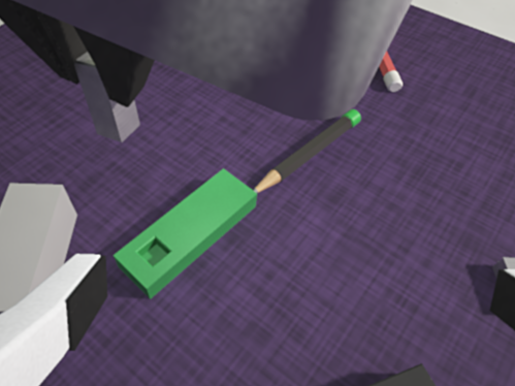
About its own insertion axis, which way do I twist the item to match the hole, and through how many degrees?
Clockwise, through 16 degrees.

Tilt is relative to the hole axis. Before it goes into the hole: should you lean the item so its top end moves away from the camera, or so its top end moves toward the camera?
toward

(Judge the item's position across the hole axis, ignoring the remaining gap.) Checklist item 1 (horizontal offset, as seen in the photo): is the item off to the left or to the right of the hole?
Left

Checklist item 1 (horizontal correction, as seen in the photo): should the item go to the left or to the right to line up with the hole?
Right
